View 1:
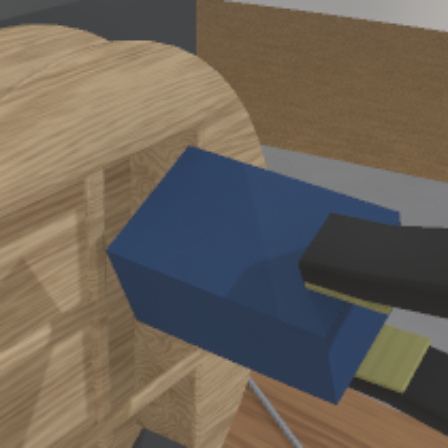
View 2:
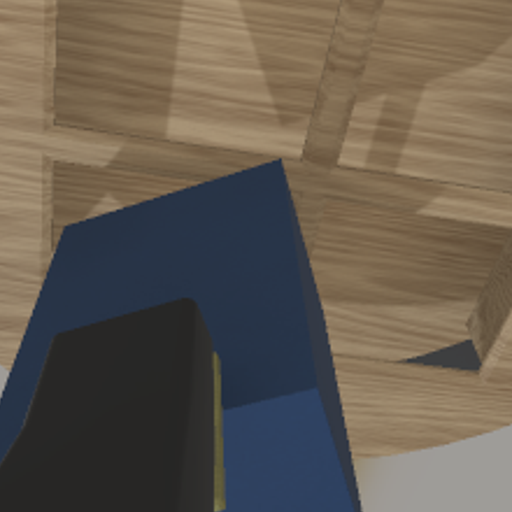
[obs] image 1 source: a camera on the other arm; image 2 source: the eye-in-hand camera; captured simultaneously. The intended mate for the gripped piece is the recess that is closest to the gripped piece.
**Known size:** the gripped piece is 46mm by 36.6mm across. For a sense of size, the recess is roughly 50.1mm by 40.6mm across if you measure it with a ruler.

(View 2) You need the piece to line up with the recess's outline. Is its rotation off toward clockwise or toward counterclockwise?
It's off toward counterclockwise.

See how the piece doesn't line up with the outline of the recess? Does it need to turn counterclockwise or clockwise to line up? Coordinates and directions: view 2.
clockwise

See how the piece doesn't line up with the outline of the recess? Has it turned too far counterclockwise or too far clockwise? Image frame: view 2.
counterclockwise

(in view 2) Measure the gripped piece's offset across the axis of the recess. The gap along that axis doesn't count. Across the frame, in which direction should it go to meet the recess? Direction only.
left

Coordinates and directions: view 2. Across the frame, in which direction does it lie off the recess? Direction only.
right

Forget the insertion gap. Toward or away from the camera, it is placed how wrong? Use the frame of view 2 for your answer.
Too much toward the camera

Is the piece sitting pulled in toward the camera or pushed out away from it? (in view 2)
Pulled in toward the camera, 3.9 mm.

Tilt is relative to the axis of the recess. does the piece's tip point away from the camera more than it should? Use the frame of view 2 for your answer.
yes

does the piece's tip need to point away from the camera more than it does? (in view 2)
no
